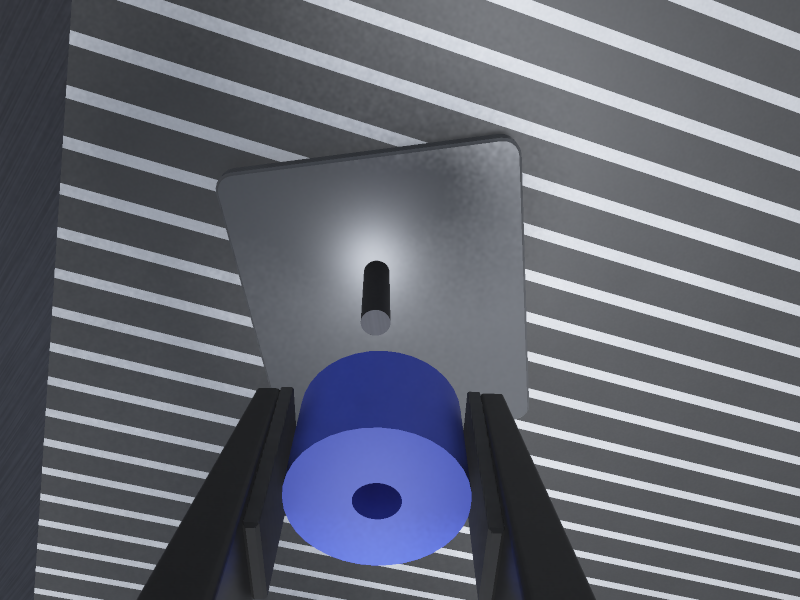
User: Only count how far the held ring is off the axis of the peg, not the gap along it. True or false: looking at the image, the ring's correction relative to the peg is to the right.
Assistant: False
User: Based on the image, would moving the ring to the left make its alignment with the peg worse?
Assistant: No
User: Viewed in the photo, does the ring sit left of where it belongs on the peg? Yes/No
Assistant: No
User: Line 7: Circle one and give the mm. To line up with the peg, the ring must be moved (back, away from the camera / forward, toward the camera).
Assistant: Back, away from the camera, 0.7 mm
